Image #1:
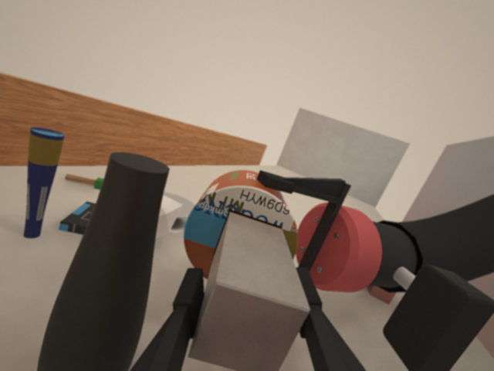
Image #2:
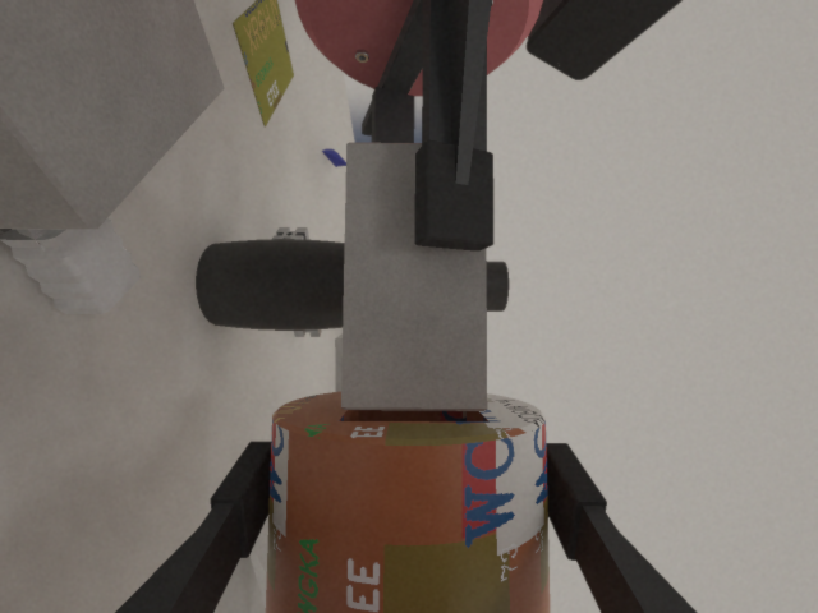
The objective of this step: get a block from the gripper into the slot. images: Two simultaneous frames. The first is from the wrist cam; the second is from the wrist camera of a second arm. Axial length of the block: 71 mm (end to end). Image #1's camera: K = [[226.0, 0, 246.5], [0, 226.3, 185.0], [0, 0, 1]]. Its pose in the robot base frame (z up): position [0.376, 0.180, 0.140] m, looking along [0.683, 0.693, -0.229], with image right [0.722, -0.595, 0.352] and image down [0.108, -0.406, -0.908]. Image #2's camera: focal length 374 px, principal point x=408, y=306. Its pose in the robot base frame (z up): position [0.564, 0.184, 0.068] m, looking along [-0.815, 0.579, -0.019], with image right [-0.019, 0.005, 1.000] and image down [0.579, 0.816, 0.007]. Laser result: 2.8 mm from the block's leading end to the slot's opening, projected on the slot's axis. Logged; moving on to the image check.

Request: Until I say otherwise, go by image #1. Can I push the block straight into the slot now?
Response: Yes. It's lined up and straight, so guide it straight in.
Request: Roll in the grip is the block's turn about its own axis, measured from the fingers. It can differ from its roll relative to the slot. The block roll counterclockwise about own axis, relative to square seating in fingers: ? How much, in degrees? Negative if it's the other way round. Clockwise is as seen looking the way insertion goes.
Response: -20
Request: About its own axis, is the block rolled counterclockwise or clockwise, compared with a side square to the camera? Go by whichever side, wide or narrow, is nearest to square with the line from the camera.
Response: clockwise
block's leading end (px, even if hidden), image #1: x=246, y=244
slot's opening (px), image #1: x=246, y=242
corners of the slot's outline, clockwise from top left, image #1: x=229, y=208, x=282, y=226, x=262, y=272, x=212, y=256
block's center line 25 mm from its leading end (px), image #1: x=247, y=265
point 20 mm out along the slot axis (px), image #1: x=246, y=257
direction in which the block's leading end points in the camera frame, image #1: [0.00, -0.25, 0.97]
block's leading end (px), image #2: x=413, y=398
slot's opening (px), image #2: x=413, y=407
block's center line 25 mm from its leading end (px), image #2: x=414, y=316
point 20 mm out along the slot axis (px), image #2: x=413, y=341
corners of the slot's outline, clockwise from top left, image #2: x=358, y=397, x=466, y=397, x=489, y=422, x=338, y=421
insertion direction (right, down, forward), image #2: [-0.01, 1.00, -0.08]
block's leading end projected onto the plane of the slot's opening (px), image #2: x=413, y=407
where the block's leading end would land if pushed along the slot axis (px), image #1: x=247, y=242
